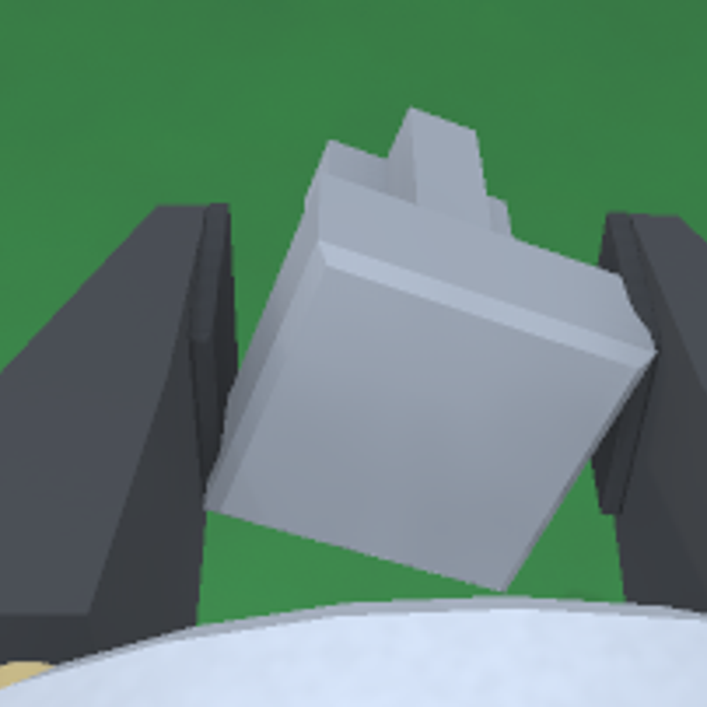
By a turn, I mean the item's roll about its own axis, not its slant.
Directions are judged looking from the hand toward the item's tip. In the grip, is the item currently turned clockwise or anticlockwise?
clockwise
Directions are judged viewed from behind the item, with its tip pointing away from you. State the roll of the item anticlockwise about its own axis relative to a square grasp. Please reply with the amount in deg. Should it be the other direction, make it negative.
-19.9
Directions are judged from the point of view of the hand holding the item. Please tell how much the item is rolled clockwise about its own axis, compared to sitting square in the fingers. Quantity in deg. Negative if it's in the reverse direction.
19.9
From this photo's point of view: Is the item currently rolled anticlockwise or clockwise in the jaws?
clockwise
